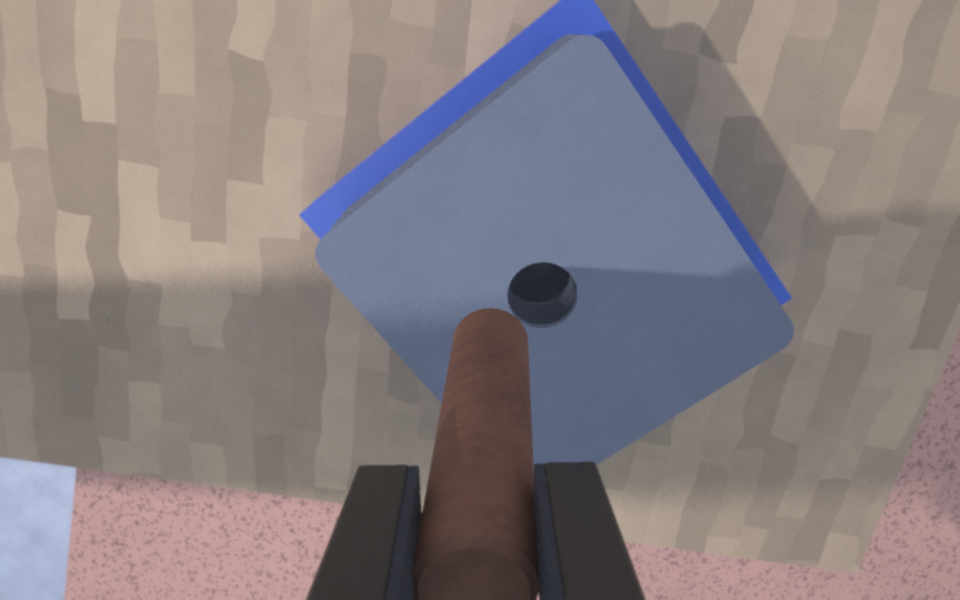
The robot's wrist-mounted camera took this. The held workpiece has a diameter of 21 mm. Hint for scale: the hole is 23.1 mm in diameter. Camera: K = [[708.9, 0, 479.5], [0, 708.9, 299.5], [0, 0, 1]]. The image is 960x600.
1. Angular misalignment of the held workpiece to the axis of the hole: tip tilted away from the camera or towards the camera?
Towards

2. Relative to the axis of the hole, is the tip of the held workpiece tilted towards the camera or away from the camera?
Towards

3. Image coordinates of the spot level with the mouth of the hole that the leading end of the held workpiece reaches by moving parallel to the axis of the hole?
(491, 295)

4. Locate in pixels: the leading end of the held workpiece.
(490, 340)

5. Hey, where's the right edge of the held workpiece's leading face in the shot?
(522, 338)

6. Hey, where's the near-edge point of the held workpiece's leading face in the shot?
(487, 310)

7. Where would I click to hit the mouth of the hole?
(542, 295)

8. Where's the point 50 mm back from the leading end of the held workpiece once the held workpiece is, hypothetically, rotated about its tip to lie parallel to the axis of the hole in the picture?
(488, 434)

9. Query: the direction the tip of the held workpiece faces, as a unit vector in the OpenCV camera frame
[0.04, -0.39, 0.92]
